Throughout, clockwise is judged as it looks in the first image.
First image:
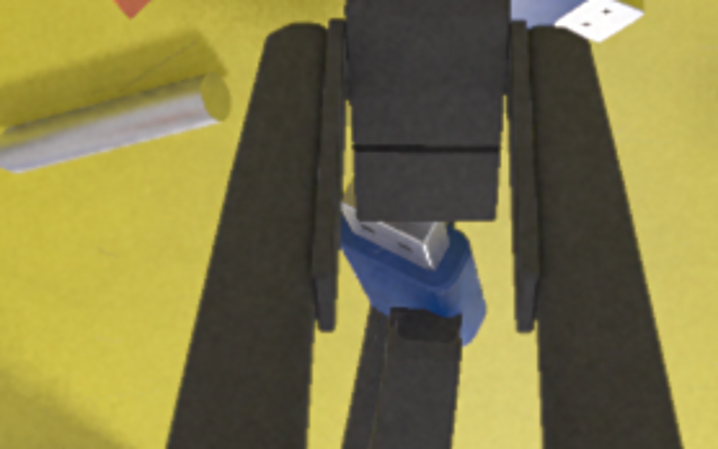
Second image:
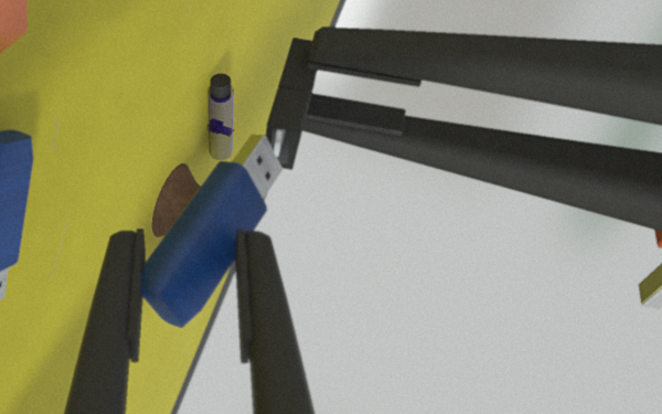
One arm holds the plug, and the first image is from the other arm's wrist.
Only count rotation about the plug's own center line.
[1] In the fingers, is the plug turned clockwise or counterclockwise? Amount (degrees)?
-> 33° clockwise
